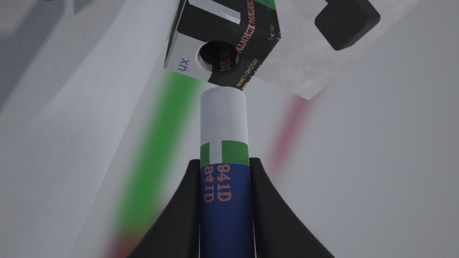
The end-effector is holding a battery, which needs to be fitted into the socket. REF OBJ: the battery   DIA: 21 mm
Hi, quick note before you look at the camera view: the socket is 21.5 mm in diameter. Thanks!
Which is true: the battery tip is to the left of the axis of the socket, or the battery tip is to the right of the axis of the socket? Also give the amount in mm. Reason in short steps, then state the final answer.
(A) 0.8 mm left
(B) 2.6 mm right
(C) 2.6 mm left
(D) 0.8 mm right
Tip at [222, 97], socket at [218, 59]
Gap along the axis ≈ 24.8 mm
Pushed straight in, it lands at [223, 61]
Its miss has a component of 4.9 px right
Scale that way ≈ 1.92 px/mm
Offset = 4.9 / 1.92 = 2.6 mm
Answer: B

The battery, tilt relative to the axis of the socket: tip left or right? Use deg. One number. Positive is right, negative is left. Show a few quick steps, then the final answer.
Tip at [222, 97]
50 mm back along its center line: [226, 207]
If it were straight, that would be at [221, 200]
The difference has a component of 5.0 px right
At about 2.61 px/mm, that's 5.0 / 2.61 = 1.9 mm
Its back end leans asin(1.9 / 50) = 2° that way, so its tip points left
Answer: -2

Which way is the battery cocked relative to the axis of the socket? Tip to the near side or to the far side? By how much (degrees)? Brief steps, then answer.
If it were straight, the battery would be seen about 48° from end-on
It's seen about 62° from end-on
Its back end leans 62 - 48 = 14° to the far side, so its tip points to the near side
Answer: Near side, 14°

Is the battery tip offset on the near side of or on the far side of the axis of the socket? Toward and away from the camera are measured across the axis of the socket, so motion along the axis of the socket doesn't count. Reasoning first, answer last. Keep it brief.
Tip at [222, 97], socket at [218, 59]
Gap along the axis ≈ 24.8 mm
Pushed straight in, it lands at [223, 61]
Its miss has a component of 1.6 px to the far side
Scale that way ≈ 1.5 px/mm
Offset = 1.6 / 1.5 = 1.1 mm
Answer: Far side
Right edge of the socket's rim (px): [238, 60]
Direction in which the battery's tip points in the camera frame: [-0.03, -0.94, 0.35]
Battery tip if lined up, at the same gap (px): [217, 95]
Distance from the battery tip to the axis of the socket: 2.8 mm
